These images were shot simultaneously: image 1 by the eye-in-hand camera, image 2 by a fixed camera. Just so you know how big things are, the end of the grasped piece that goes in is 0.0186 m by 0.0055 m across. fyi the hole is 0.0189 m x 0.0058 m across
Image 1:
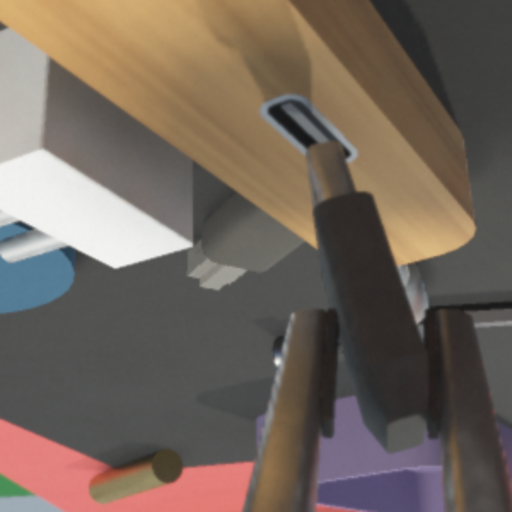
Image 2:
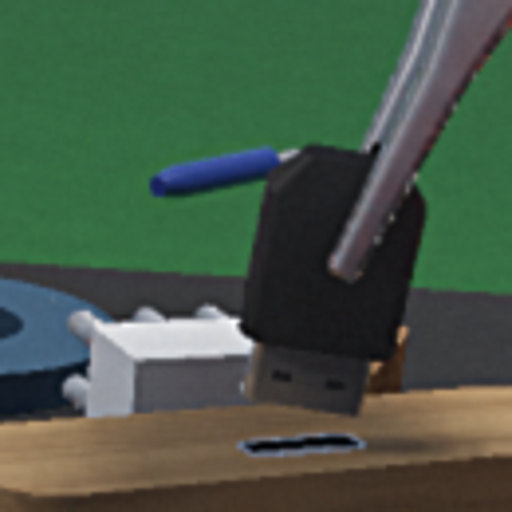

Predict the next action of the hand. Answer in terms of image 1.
Swing the grasped piece's rear end 11° left and 5° away from the camera, pivoting on its tip. Turn it 26° counterclockwise, as seen from its rear end. Shift the grasped piece 1.8 mm left and 0.8 mm towards the camera. Then guide it straight in.

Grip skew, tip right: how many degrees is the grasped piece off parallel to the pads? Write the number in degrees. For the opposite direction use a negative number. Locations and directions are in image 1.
-17
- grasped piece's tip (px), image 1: (326, 179)
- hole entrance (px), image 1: (311, 133)
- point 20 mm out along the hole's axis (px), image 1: (318, 250)
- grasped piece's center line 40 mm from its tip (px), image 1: (402, 421)
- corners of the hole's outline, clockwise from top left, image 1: (261, 108), (295, 95), (355, 156), (324, 166)
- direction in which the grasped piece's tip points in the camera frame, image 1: [-0.27, -0.87, 0.40]
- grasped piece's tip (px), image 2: (302, 400)
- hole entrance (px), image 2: (301, 445)
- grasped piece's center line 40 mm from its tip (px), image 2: (352, 169)
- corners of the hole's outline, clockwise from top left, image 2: (239, 443), (345, 434), (363, 446), (256, 456)
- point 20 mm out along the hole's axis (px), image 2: (314, 322)
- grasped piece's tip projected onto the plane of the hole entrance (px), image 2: (297, 448)
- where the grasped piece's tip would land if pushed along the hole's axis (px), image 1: (323, 135)

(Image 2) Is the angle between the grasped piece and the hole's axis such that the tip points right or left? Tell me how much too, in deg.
left, 6°

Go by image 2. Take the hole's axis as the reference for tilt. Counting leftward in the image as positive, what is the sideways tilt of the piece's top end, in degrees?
-6°
